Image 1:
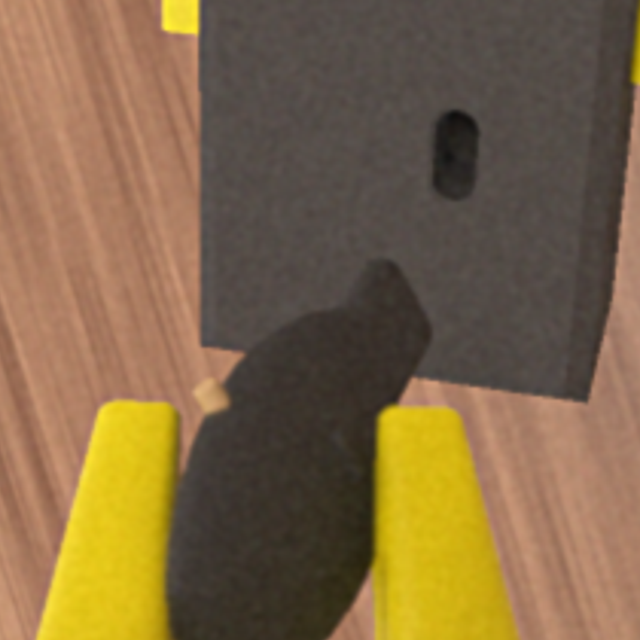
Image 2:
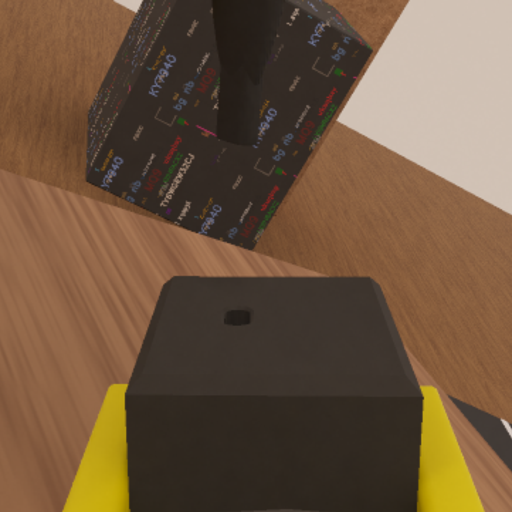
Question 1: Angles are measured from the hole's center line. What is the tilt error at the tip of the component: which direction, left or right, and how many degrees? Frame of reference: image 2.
Left, 4°
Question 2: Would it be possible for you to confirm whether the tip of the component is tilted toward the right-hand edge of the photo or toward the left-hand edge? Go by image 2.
It is tilted toward the left-hand edge.
